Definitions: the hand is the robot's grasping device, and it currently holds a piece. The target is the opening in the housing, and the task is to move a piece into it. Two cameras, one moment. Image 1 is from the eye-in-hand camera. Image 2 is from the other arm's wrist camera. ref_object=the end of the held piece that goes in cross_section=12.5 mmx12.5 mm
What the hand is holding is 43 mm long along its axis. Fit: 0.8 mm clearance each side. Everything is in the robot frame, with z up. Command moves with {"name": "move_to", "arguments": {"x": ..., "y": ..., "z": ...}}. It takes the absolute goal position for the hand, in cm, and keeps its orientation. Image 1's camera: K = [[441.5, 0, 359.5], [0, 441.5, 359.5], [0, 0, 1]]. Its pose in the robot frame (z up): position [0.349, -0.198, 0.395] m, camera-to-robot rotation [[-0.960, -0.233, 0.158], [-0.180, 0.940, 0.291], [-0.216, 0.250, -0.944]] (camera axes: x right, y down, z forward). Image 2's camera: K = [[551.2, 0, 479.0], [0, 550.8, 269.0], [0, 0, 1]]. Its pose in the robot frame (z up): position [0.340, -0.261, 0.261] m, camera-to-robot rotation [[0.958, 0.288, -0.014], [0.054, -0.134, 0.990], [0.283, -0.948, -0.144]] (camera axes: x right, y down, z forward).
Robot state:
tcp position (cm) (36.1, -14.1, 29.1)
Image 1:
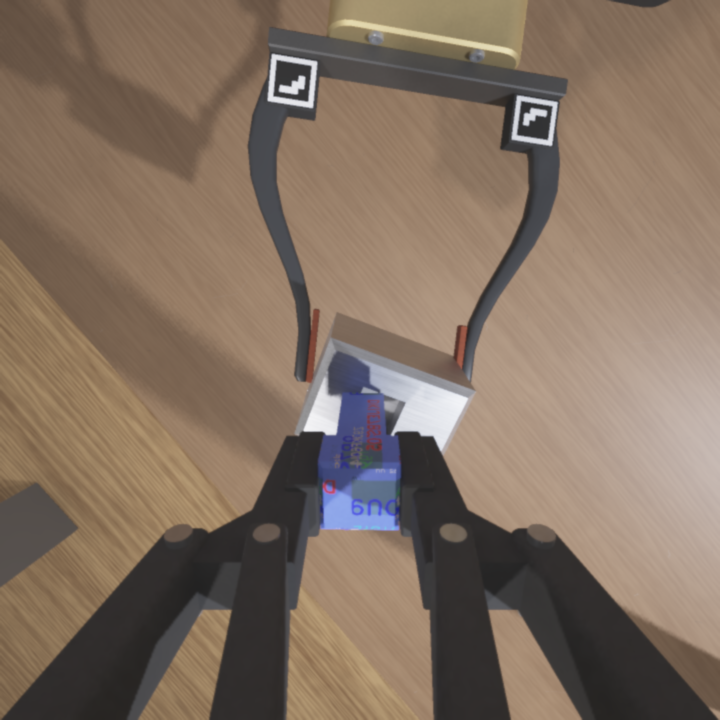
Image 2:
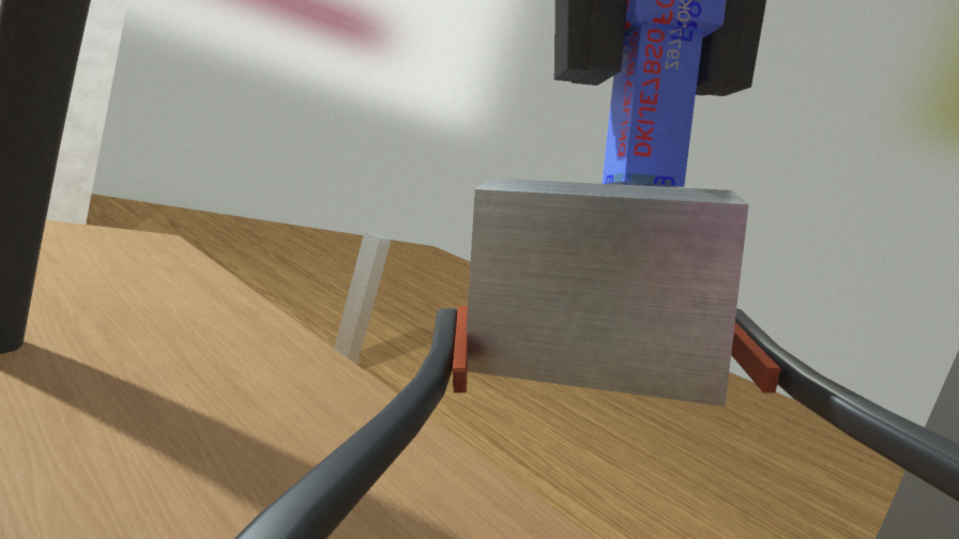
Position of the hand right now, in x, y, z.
(36.1, -14.1, 29.1)
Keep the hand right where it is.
{"name": "move_to", "arguments": {"x": 36.1, "y": -14.1, "z": 29.1}}
